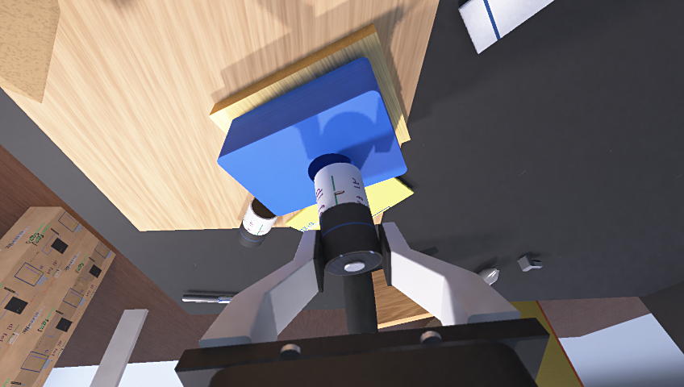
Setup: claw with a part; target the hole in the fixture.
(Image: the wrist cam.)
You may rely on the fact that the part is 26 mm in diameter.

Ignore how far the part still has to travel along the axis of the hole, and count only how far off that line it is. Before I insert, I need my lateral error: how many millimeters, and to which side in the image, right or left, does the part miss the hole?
2.9 mm, right

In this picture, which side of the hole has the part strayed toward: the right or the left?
It has strayed toward the right.

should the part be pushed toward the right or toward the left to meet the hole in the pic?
toward the left

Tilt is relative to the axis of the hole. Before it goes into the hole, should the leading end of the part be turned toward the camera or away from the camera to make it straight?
away

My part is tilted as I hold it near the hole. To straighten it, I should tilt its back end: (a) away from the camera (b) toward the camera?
b

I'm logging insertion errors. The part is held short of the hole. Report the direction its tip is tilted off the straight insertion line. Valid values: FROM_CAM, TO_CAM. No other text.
TO_CAM

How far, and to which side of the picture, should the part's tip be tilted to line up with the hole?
5° to the right
